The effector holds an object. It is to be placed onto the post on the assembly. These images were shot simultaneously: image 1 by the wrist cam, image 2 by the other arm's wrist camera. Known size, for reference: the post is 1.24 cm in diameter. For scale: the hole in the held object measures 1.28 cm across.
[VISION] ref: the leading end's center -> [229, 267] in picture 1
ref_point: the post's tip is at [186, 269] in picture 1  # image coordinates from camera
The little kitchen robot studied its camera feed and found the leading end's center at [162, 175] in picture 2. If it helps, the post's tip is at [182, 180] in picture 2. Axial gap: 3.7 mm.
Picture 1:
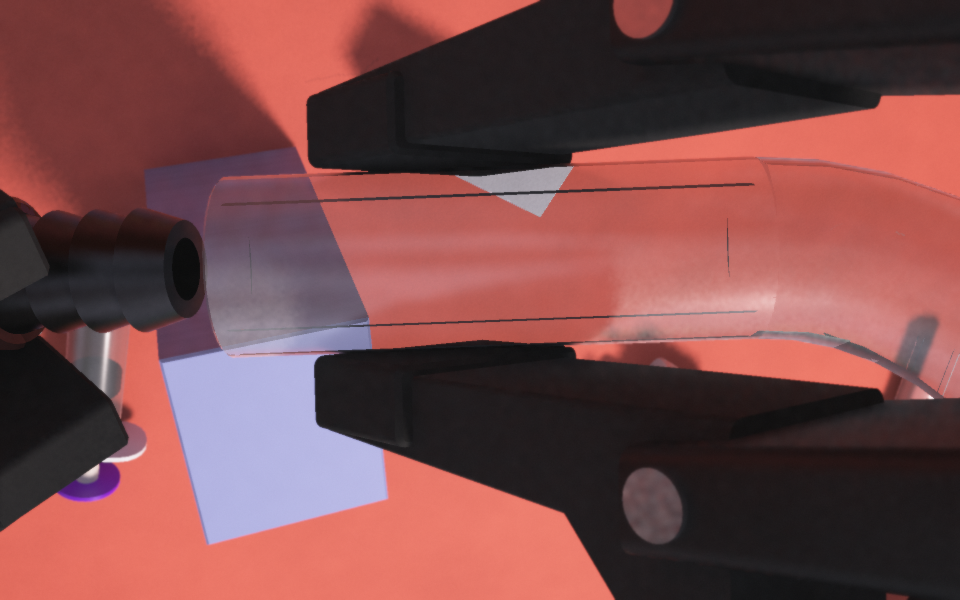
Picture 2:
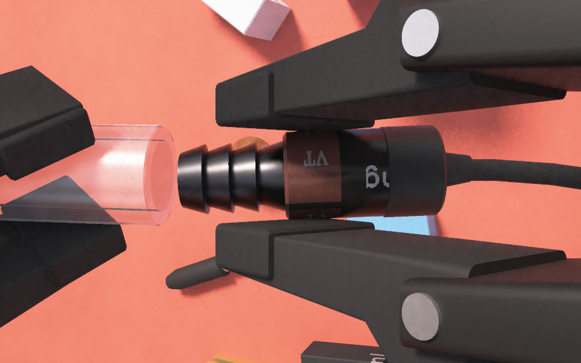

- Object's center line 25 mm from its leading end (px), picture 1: [480, 258]
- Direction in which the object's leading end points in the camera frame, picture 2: [0.99, 0.02, -0.10]
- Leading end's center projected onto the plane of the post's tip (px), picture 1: [193, 268]
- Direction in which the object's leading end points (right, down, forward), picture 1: [-1.00, 0.04, 0.01]
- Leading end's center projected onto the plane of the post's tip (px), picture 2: [183, 174]
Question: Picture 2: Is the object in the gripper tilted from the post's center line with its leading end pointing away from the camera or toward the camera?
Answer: Toward
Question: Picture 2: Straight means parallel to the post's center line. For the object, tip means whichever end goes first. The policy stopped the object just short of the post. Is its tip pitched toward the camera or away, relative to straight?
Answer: Its tip is pitched toward the camera.
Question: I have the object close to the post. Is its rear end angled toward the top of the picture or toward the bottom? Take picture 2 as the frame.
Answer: Top
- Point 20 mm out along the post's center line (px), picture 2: [69, 184]
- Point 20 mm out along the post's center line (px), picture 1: [385, 264]
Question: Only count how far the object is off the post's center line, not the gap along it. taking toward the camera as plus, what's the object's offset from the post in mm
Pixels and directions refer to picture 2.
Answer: -1 mm
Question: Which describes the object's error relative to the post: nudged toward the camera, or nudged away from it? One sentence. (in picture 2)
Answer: It's nudged away from the camera.
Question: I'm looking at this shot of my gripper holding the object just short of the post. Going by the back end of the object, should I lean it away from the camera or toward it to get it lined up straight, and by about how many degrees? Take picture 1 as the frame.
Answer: Toward the camera, 7°
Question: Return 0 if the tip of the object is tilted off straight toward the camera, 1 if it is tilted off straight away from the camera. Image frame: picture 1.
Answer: 0
